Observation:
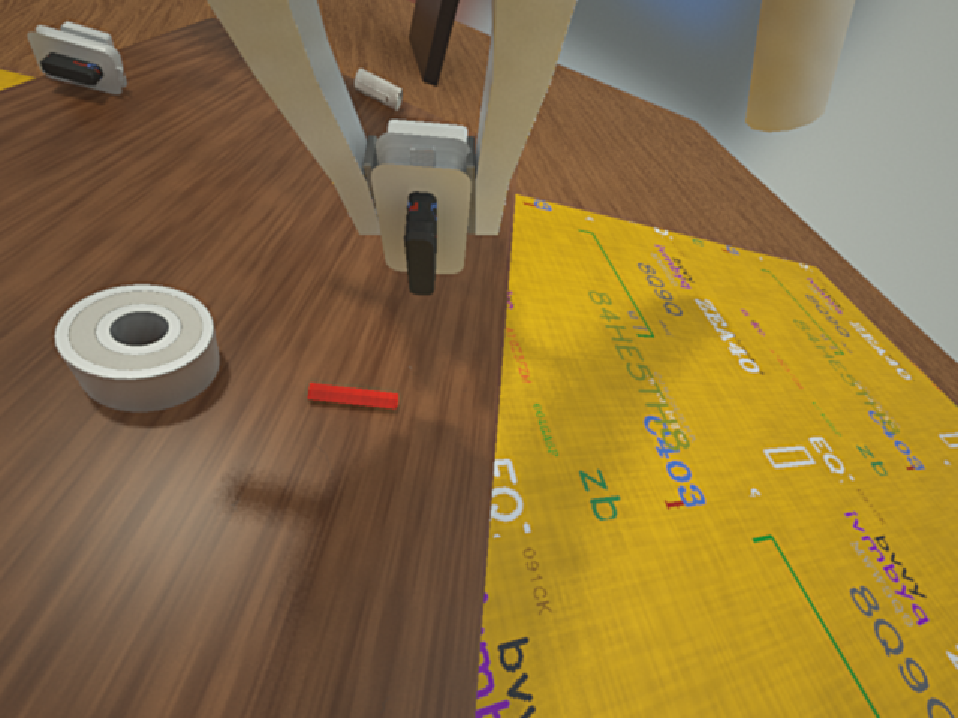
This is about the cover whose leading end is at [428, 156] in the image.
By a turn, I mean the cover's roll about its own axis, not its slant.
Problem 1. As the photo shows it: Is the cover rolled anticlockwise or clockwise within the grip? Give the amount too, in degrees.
5 degrees clockwise
